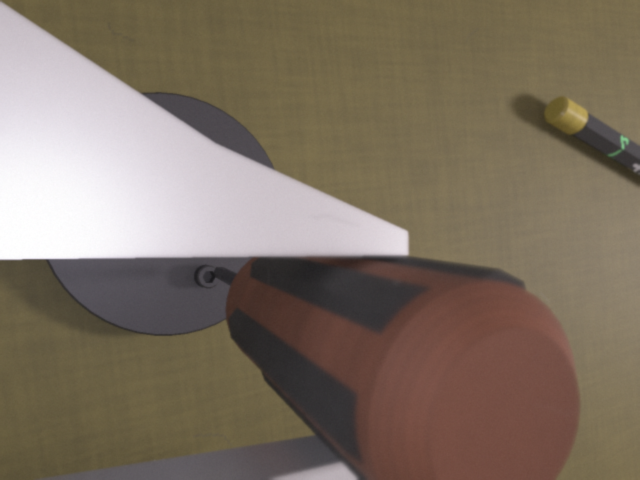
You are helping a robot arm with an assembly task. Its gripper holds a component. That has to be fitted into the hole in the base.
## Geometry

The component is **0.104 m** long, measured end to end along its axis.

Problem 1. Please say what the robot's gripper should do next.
Tilt the component's rear end 4° toward the top of the picture and 4° to the far side, pivoting on its tip. Move the component 1.6 mm toward the bottom of the picture and 1.4 mm to the near side. Then push it straight in.
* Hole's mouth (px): (209, 276)
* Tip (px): (219, 272)
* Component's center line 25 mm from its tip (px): (242, 284)
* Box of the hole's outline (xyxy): [202, 270, 215, 282]
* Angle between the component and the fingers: 85°
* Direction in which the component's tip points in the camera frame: [-0.38, -0.06, 0.92]
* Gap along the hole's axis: 3.4 mm
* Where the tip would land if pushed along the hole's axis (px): (215, 271)
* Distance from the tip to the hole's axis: 2.2 mm
